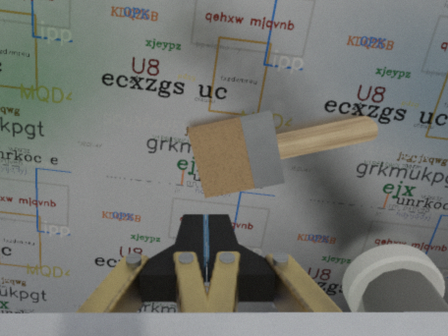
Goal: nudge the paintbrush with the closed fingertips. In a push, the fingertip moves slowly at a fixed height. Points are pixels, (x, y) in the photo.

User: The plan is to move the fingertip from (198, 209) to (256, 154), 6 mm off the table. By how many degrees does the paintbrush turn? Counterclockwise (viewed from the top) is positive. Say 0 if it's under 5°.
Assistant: -12
